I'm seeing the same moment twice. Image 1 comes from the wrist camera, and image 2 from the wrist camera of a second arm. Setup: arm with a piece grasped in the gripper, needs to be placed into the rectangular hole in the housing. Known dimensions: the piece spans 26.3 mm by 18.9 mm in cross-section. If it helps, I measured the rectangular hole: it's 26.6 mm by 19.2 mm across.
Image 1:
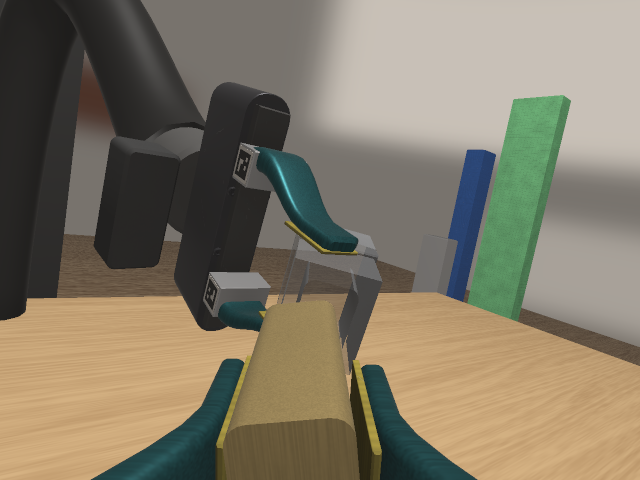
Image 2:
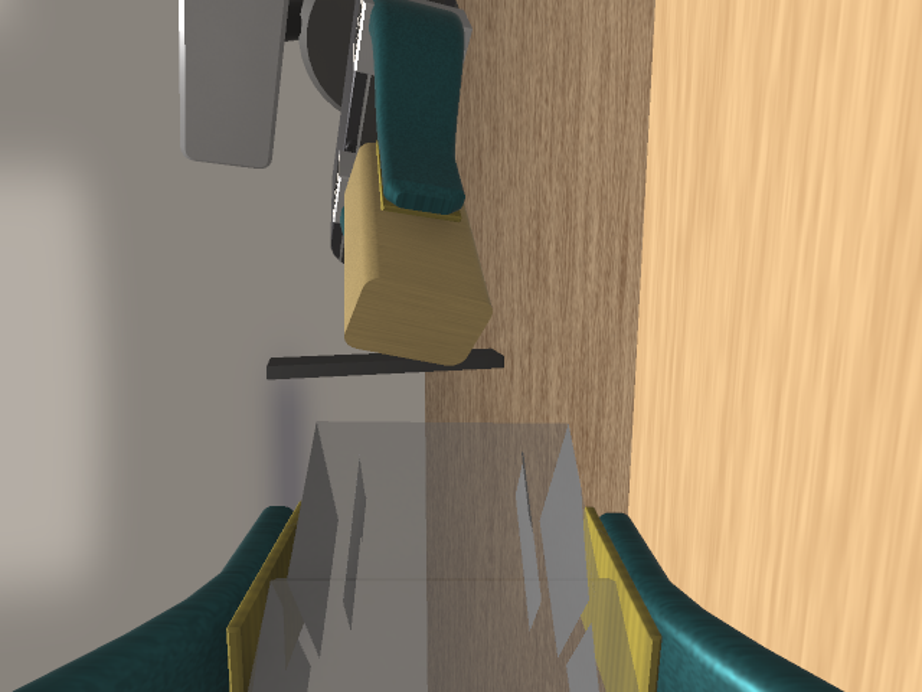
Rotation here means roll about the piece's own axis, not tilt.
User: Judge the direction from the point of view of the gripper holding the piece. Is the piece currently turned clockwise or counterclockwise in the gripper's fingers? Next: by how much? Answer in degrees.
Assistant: counterclockwise, 8 deg
